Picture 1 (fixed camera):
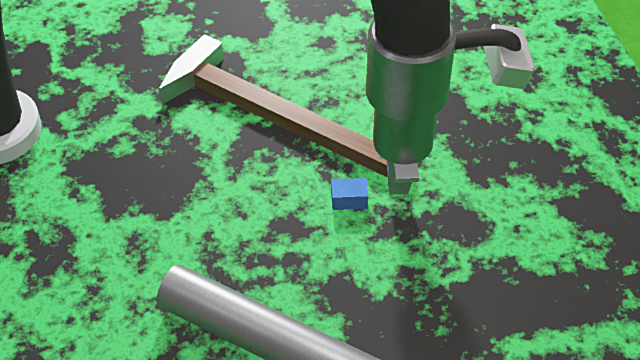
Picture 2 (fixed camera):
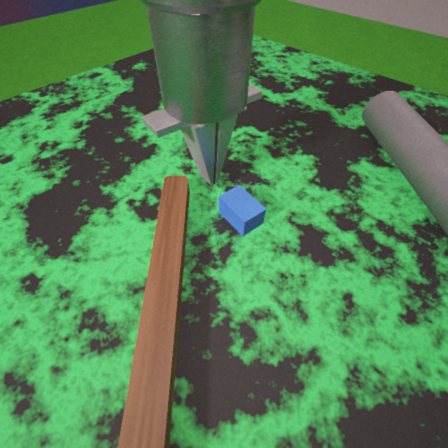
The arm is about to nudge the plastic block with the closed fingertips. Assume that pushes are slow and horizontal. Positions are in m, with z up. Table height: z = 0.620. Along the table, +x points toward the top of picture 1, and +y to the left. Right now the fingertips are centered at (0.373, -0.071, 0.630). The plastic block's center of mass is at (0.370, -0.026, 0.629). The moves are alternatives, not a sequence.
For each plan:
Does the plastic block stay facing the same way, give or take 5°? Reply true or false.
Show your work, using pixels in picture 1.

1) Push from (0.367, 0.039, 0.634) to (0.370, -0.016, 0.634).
Center of mass: (349, 194)
Path: (280, 193) to (339, 191)
The line of the push goes through the center of mass.
That leaves almost no lever to turn it.
Answer: true

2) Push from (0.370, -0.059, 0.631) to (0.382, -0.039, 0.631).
Center of mass: (349, 194)
Path: (385, 193) to (363, 183)
Looking along the push, its line passes 0.016 m right of the center of mass.
Pushing on the right turns it counterclockwise.
Answer: false

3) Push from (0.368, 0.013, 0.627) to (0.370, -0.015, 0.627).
Center of mass: (349, 194)
Path: (307, 197) to (337, 196)
The line of the push goes through the center of mass.
That leaves almost no lever to turn it.
Answer: true

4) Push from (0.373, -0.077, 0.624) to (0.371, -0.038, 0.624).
Center of mass: (349, 194)
Path: (404, 195) to (362, 196)
The line of the push goes through the center of mass.
That leaves almost no lever to turn it.
Answer: true

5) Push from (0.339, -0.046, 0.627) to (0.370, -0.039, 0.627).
Center of mass: (349, 194)
Path: (372, 222) to (363, 196)
Looking along the push, its line passes 0.012 m right of the center of mass.
Pushing on the right turns it counterclockwise.
Answer: false

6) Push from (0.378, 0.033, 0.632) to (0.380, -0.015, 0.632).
Center of mass: (349, 194)
Path: (286, 186) to (337, 184)
Looking along the push, its line passes 0.010 m left of the center of mass.
Pushing on the left turns it clockwise.
Answer: false
